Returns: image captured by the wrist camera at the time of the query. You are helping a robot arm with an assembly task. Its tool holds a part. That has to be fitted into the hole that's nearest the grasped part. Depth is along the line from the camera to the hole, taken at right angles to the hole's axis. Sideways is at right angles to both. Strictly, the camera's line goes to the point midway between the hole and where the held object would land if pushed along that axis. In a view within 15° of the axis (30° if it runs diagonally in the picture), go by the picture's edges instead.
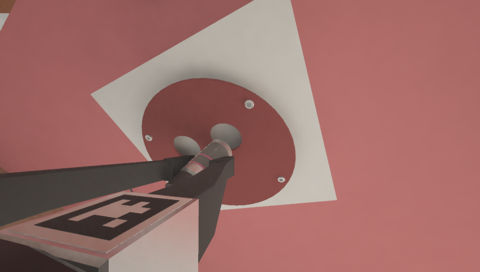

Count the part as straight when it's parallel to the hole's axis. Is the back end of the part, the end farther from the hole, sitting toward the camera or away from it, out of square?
Away from it

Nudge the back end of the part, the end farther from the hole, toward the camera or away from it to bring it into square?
Toward the camera

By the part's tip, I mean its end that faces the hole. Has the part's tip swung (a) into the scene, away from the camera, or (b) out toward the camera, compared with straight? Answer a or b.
b

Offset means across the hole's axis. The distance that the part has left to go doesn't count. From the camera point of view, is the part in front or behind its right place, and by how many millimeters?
Behind, 8.5 mm

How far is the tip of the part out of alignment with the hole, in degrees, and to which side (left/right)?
15 degrees, right
